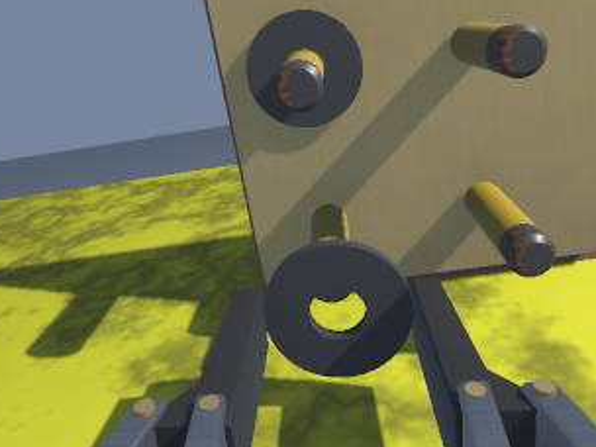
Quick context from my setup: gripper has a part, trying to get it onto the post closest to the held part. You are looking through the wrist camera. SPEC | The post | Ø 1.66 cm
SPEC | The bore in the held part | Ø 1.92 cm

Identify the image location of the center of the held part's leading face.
[337, 305]

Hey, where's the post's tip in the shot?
[331, 285]

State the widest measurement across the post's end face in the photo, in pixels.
36 px

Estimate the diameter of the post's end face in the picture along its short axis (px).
32 px

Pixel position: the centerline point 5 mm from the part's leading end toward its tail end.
[337, 314]

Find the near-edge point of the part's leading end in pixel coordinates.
[335, 238]

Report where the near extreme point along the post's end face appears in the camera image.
[330, 269]

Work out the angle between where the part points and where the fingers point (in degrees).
1°

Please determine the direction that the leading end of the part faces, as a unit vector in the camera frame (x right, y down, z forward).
[0.05, -0.26, 0.96]

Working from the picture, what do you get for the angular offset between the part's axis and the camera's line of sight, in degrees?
32°

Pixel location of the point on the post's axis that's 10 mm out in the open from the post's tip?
[331, 300]

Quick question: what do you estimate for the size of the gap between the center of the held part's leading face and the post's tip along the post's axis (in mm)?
7 mm

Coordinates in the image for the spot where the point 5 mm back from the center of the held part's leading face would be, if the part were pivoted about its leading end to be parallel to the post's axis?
[338, 314]

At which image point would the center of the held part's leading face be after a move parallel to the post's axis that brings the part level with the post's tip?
[337, 294]

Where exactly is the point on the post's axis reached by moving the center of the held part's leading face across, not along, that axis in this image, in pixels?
[331, 295]

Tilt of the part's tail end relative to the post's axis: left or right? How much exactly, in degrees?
Left, 1°

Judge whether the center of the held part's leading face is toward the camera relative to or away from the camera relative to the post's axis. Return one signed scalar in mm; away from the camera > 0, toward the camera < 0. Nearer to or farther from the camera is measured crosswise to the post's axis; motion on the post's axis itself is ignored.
4

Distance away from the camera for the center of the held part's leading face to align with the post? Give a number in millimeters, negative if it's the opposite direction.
-4
